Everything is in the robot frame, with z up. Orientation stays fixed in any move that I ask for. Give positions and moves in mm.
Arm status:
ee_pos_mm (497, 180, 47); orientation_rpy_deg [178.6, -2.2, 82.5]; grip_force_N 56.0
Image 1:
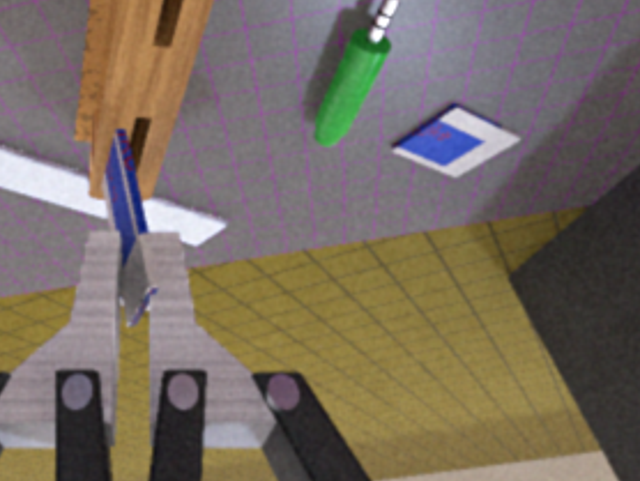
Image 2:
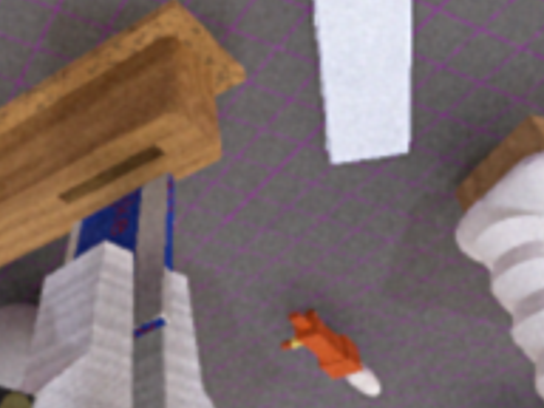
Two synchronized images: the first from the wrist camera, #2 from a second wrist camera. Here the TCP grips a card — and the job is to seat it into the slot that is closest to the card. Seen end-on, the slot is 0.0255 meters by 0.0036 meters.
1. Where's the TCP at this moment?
(497, 180, 47)
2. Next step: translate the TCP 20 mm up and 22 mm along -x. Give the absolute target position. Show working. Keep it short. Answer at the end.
Now at (497, 180, 47)
Move by (-22, 0, 20)
x: 497 - 22 = 475
y: 180 + 0 = 180
z: 47 + 20 = 67
Answer: (475, 180, 67)
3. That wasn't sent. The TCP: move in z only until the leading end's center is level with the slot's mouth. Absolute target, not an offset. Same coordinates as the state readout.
(497, 180, 44)
